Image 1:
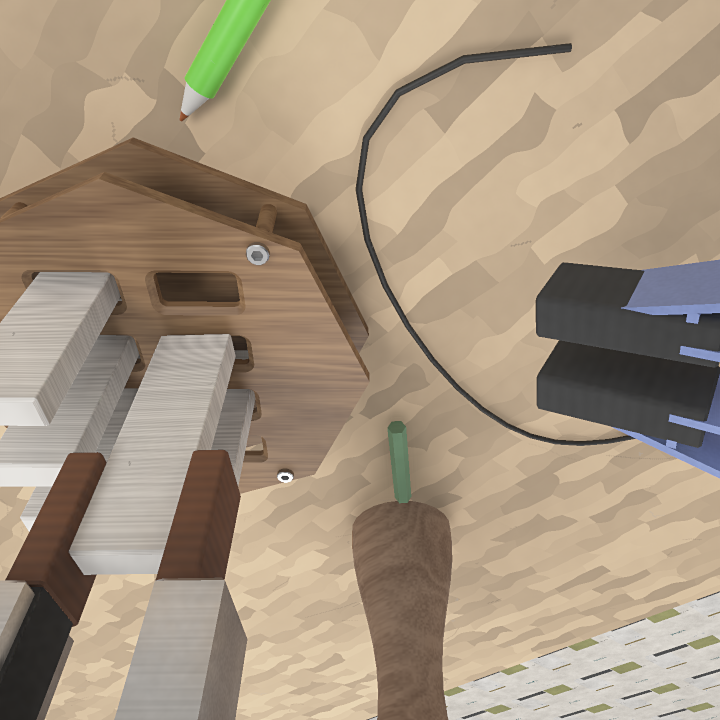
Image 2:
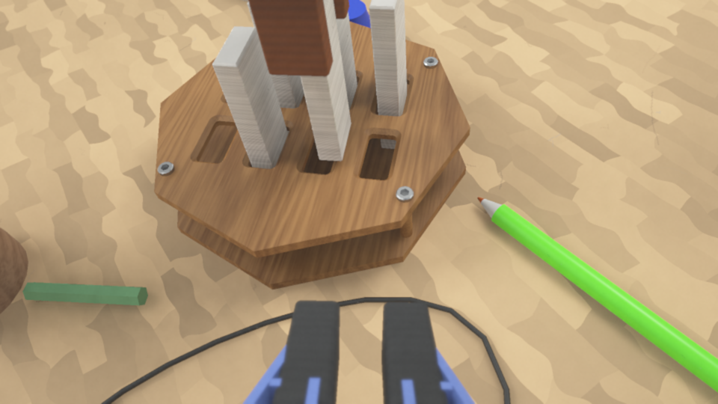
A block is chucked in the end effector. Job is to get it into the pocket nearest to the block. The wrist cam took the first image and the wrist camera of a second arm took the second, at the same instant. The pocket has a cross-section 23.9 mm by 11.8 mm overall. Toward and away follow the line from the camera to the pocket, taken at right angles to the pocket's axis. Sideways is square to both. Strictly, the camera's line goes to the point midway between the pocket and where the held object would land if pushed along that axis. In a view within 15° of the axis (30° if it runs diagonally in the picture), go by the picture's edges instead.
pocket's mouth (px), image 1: [209, 354]
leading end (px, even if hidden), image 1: [199, 345]
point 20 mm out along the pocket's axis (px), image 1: [195, 398]
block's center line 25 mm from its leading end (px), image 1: [179, 403]
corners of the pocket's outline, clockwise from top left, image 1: [167, 339], [244, 339], [249, 368], [175, 367]
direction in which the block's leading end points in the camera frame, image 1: [0.01, -0.65, 0.76]
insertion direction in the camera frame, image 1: [0.00, -0.65, 0.76]
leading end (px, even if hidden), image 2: [335, 141]
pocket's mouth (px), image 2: [321, 148]
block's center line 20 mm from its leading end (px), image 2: [328, 104]
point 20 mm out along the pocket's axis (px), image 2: [313, 111]
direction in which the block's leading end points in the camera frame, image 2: [0.09, 0.61, 0.79]
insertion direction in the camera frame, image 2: [0.09, 0.60, 0.79]
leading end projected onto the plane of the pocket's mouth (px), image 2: [336, 146]
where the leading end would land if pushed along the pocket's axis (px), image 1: [201, 339]

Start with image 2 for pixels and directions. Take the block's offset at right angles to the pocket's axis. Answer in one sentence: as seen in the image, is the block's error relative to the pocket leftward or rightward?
Its error is rightward.

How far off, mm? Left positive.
-6.0 mm

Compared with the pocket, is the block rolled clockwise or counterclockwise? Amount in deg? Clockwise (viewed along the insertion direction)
counterclockwise, 2.7°

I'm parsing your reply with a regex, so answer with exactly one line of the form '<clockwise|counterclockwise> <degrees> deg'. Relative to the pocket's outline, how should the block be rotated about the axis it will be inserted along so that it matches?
clockwise 2.7 deg

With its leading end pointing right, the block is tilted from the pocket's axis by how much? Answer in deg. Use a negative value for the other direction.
-0.1
